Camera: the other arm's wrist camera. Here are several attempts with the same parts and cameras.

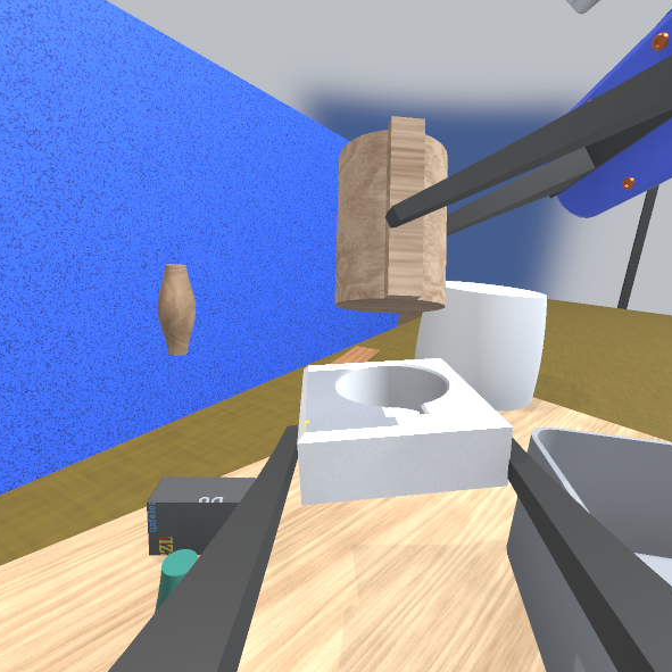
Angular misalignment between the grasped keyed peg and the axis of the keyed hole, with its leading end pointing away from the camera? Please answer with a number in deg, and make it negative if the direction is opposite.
-18
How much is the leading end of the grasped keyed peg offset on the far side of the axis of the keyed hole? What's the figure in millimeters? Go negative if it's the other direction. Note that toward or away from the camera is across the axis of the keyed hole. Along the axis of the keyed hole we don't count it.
4.4
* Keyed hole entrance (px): [390, 381]

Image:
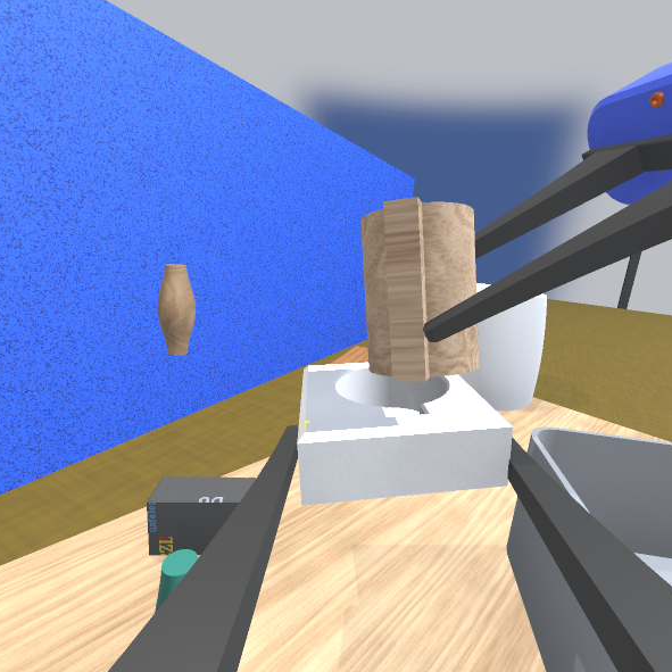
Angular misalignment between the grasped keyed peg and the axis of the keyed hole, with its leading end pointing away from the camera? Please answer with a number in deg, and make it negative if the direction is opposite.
-10
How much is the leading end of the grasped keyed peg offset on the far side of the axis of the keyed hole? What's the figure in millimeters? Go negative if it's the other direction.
2.4
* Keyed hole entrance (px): [390, 381]

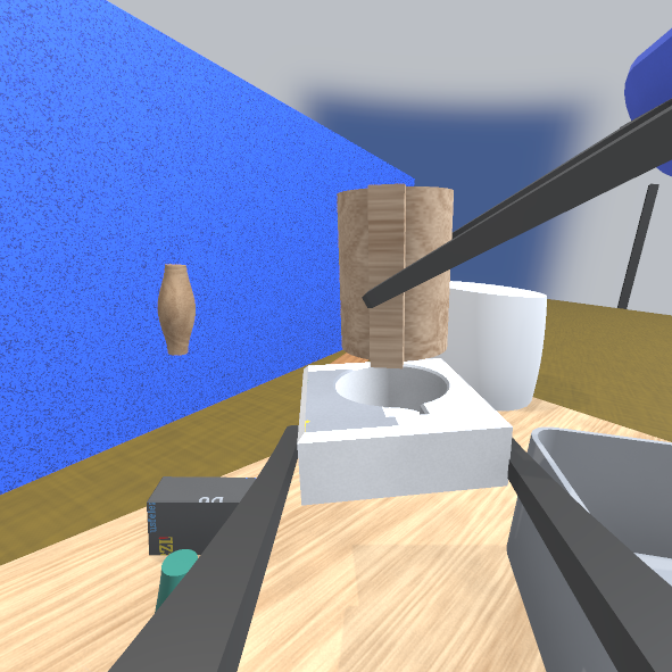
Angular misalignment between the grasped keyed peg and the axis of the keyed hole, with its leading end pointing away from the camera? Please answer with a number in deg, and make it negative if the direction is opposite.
0
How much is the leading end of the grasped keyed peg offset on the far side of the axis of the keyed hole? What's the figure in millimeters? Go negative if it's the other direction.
7.4
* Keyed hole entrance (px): [390, 381]

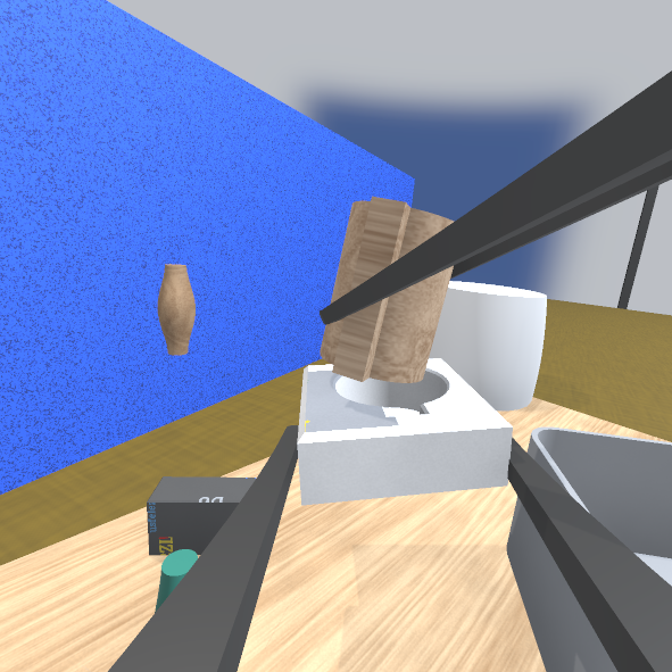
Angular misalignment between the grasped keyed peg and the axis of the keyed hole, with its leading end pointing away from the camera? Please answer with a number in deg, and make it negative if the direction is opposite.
-5
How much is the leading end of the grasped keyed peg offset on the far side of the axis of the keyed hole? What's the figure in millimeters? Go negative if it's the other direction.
3.3
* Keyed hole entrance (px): [390, 381]

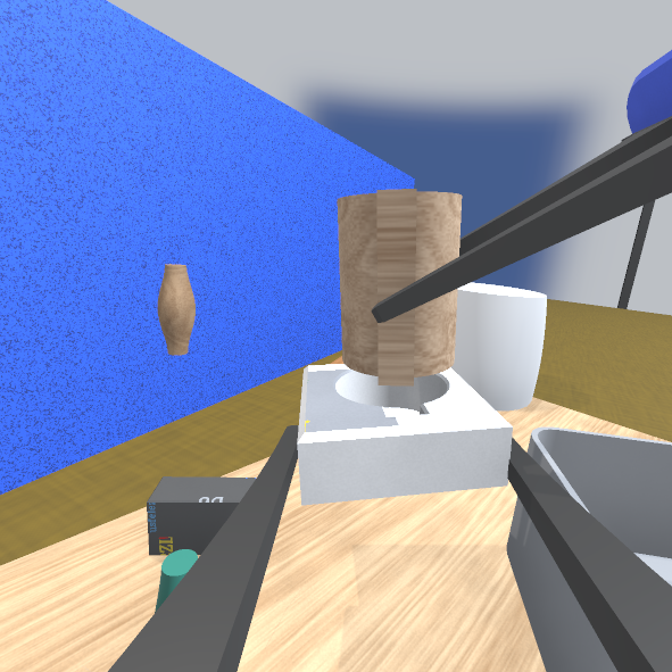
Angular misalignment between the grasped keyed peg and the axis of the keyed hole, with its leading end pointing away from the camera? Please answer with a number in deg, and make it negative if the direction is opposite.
0
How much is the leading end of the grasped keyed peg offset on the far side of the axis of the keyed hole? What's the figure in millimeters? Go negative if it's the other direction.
-1.2
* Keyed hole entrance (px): [390, 381]
